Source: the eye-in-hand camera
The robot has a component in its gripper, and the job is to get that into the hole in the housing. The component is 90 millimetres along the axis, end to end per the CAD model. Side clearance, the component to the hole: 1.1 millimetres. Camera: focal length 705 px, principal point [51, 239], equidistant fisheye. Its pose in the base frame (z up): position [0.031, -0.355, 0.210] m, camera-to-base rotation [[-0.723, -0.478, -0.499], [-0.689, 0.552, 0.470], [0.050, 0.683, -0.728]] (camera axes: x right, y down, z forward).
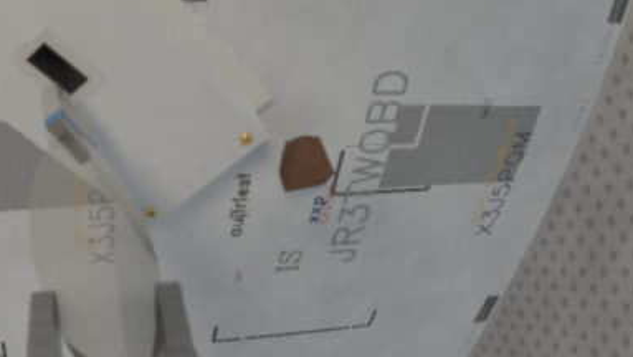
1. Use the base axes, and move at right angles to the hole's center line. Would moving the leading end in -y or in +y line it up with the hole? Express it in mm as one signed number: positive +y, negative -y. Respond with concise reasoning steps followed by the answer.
Move right ≈ -0.6 mm, along [-0.64, -0.77, 0.00]
Move away from the camera ≈ -1.7 mm, along [-0.77, 0.64, 0.00]
y: -0.6 × -0.77 + -1.7 × 0.64 = -0.6 mm
Answer: -0.6

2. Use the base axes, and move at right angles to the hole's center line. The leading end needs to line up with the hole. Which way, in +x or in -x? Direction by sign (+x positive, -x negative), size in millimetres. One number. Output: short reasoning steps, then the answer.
Move right ≈ -0.6 mm, along [-0.64, -0.77, 0.00]
Move away from the camera ≈ -1.7 mm, along [-0.77, 0.64, 0.00]
x: -0.6 × -0.64 + -1.7 × -0.77 = 1.7 mm
Answer: +1.7

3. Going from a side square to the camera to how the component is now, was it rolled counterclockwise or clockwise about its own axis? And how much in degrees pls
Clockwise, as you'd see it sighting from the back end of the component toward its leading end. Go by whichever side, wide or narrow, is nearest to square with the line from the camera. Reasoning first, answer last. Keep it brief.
Across its leading end, its midline runs from [57, 109] to [71, 99]
Square to the camera, that would run from [55, 106] to [73, 102]
So it's rolled about 26° counterclockwise
Answer: 26 degrees counterclockwise

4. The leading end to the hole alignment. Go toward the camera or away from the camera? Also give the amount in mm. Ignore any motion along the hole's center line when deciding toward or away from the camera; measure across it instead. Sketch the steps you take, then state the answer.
Leading end at [64, 104], hole at [57, 69]
Gap along the axis ≈ 16.5 mm
Pushed straight in, it lands at [60, 74]
Its miss has a component of 5.2 px away from the camera
Scale that way ≈ 2.98 px/mm
Offset = 5.2 / 2.98 = 1.7 mm
Answer: 1.7 mm toward

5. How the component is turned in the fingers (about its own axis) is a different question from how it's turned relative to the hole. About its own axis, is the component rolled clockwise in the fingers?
No

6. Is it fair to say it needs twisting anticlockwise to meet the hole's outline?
Yes

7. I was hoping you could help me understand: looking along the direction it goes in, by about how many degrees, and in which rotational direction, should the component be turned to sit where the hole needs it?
9° counterclockwise

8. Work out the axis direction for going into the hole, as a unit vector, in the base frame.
[0.00, 0.00, -1.00]

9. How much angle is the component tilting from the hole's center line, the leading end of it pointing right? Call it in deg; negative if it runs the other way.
-3

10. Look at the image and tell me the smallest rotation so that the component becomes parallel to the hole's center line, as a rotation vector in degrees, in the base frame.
[-2, 1, 0]

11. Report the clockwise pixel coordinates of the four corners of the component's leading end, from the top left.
[40, 91], [55, 81], [87, 117], [73, 126]

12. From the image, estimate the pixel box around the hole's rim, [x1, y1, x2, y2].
[26, 43, 88, 95]

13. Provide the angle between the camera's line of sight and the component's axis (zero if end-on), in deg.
32

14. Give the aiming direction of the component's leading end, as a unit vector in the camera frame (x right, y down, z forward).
[-0.10, -0.67, 0.73]

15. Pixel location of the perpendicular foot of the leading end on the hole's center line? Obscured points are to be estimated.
[61, 99]
